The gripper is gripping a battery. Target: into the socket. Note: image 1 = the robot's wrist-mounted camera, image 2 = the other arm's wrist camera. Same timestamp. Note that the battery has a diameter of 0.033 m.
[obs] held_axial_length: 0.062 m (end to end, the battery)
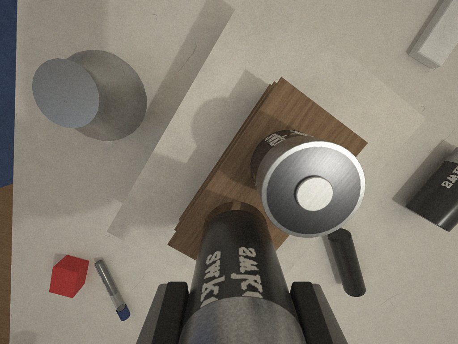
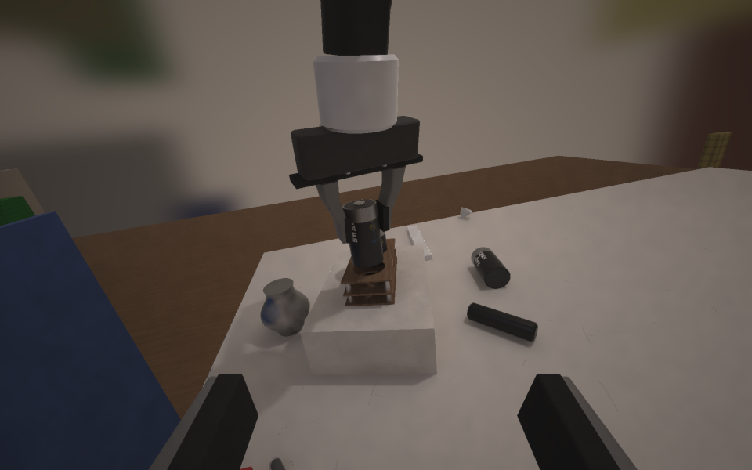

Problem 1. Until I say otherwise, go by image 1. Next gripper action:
It's lined up and straight, so guide it straight in.
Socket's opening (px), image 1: x=235, y=231
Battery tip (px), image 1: x=235, y=240
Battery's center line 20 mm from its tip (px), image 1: x=237, y=271
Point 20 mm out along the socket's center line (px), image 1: x=236, y=256
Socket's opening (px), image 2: x=369, y=267
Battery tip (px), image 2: x=368, y=260
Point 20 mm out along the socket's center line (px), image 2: x=366, y=250
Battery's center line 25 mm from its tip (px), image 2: x=364, y=238
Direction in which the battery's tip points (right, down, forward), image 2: [0.13, 0.92, 0.38]
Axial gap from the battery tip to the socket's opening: 8.5 mm
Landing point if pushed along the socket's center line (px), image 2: x=369, y=267
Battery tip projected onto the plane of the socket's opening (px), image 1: x=235, y=231
